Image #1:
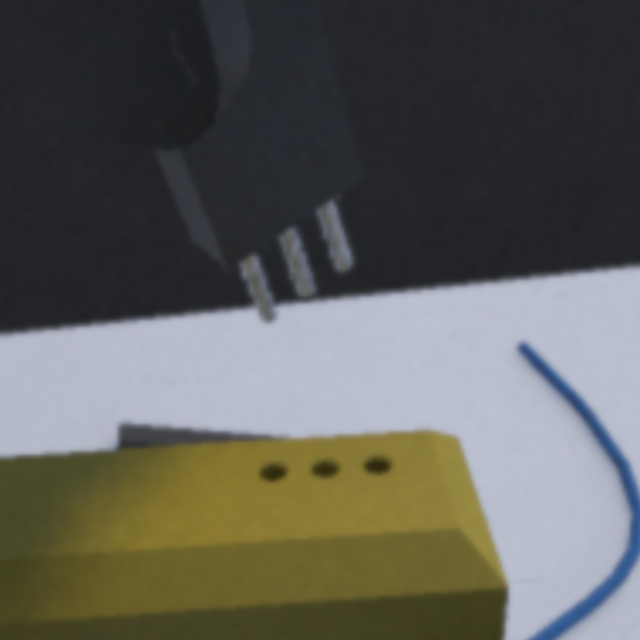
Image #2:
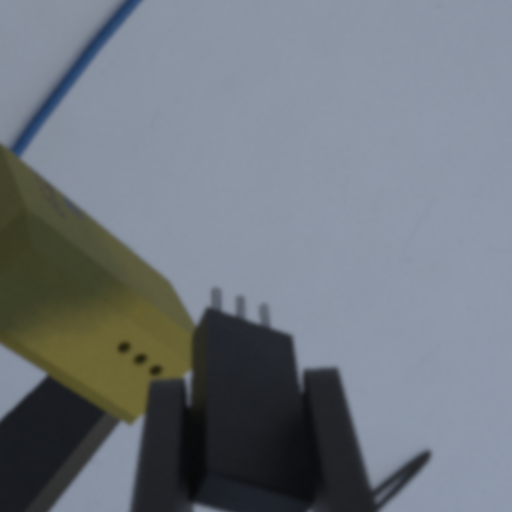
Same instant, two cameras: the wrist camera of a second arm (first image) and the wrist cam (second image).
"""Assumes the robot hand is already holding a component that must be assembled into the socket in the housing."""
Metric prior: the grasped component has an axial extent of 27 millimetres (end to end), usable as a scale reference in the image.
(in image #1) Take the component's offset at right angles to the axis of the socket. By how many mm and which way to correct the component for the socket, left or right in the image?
0.9 mm right
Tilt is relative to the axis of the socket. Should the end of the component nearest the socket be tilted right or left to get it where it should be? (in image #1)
left
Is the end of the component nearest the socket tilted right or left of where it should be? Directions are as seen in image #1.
right
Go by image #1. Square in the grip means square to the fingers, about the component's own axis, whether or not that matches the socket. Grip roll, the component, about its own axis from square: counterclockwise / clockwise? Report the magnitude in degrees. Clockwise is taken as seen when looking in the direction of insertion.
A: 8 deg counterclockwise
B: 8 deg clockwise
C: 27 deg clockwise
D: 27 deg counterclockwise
C
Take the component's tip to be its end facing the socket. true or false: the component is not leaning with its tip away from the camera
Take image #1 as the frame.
false
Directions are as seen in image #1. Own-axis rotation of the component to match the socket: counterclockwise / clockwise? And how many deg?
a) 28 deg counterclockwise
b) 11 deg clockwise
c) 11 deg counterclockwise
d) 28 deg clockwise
d
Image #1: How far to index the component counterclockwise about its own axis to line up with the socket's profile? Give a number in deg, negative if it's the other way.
-28
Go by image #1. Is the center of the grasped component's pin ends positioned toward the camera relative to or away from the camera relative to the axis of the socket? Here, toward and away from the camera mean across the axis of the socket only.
Away
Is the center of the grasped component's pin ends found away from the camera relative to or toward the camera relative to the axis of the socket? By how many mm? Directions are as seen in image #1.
Away, 11.8 mm
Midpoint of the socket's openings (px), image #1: (324, 467)
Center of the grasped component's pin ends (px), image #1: (306, 290)
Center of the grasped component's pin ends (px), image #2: (240, 299)
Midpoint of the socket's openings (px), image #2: (140, 359)
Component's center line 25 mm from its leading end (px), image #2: (251, 487)
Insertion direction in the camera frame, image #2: [-0.42, -0.46, 0.78]
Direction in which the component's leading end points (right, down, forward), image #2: [-0.08, -0.44, 0.89]
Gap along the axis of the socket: 3.2 mm
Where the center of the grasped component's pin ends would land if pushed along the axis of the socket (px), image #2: (228, 281)
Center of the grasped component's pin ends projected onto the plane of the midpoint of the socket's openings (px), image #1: (307, 341)
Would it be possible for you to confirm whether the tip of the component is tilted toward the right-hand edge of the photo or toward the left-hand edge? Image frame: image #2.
It is tilted toward the right-hand edge.
